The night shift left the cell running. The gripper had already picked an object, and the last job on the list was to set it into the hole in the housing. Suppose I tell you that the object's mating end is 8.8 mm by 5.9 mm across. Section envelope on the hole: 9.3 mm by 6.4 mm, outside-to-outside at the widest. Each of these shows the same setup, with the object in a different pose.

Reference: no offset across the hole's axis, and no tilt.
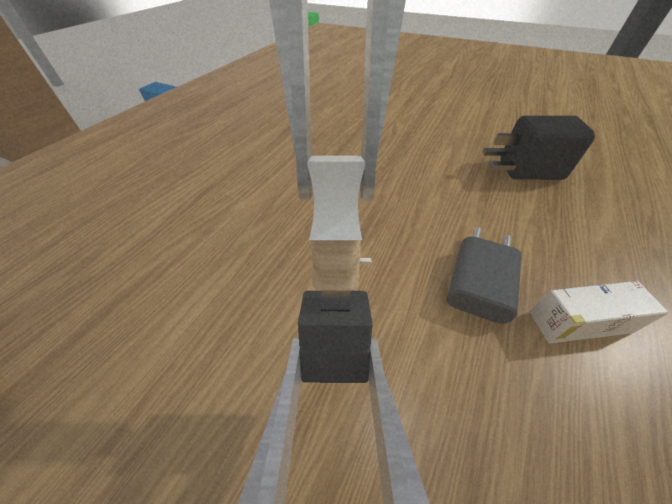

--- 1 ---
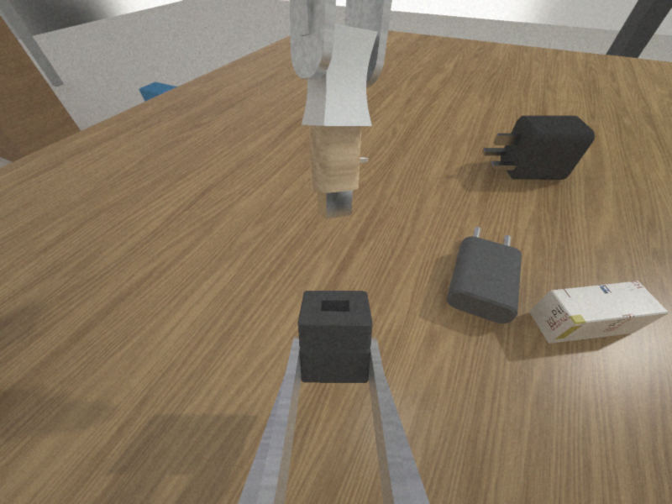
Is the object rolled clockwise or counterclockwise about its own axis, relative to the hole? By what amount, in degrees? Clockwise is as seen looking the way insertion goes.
Counterclockwise, 29 degrees
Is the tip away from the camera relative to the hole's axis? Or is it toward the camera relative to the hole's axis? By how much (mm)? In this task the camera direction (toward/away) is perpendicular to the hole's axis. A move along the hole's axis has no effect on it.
Away, 8.4 mm
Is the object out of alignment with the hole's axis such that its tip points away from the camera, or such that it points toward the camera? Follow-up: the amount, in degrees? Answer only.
Away, 1 degree
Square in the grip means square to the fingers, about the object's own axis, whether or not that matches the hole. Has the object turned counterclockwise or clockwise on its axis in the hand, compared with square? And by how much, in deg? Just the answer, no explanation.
Clockwise, 12 degrees
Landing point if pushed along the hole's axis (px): (334, 292)

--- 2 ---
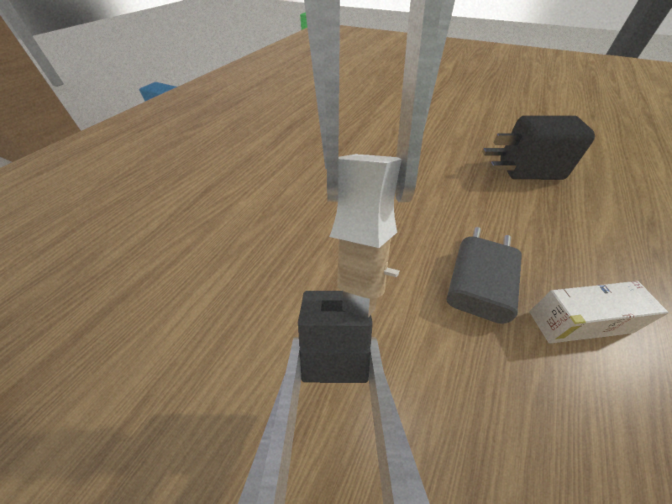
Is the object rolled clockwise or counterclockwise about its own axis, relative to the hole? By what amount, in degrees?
Clockwise, 30 degrees
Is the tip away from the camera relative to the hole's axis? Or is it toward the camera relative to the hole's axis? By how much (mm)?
Toward, 3.3 mm
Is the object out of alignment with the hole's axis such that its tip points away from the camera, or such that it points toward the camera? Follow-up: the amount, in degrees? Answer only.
0 degrees
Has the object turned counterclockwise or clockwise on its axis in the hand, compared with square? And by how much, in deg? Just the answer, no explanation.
Clockwise, 30 degrees
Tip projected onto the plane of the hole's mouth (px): (358, 312)
